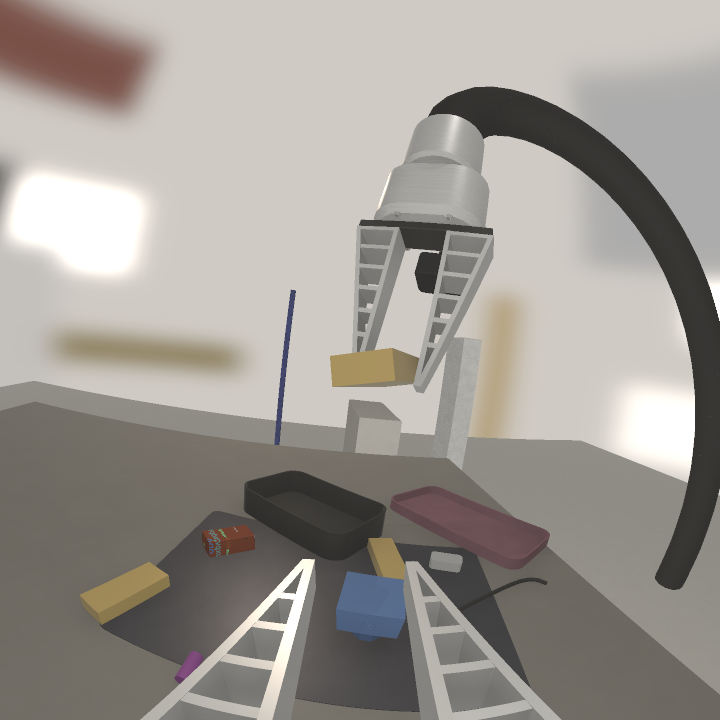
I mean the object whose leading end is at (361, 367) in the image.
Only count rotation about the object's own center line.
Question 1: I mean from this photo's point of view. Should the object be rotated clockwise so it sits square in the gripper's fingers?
yes

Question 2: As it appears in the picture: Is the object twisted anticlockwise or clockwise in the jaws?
anticlockwise

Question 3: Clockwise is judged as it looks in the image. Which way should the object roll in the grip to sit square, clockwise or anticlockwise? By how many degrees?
16.1° clockwise

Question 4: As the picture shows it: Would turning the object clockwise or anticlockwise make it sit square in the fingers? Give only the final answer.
clockwise
